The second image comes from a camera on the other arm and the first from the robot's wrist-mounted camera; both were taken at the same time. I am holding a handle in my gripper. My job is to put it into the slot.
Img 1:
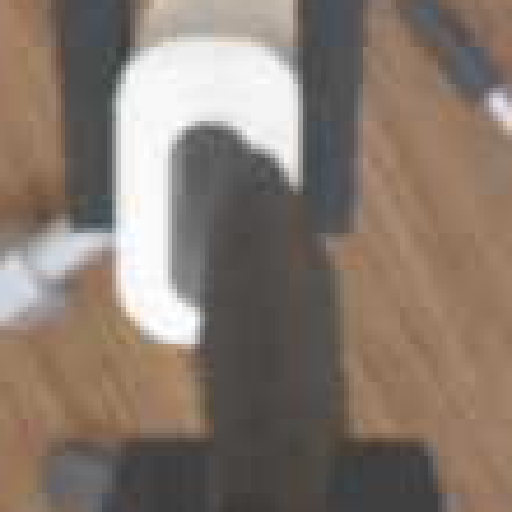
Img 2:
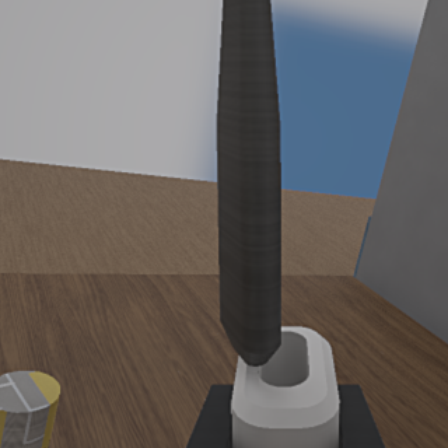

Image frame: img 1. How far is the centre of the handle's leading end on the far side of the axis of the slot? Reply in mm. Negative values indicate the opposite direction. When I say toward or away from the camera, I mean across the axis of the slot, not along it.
-1
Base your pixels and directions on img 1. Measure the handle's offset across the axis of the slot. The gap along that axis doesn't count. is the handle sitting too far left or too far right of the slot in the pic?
too far right
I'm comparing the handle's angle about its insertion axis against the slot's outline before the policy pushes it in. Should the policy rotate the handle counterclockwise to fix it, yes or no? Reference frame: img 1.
No.
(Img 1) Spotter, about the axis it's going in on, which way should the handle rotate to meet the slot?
Clockwise
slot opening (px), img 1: [210, 217]
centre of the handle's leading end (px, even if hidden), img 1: [275, 217]
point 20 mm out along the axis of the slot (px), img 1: [201, 294]
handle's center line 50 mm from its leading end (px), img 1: [274, 466]
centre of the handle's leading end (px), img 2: [249, 351]
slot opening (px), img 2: [284, 356]
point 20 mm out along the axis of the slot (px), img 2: [284, 247]
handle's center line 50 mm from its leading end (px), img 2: [246, 62]
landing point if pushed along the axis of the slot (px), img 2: [249, 357]
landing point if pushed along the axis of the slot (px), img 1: [275, 214]
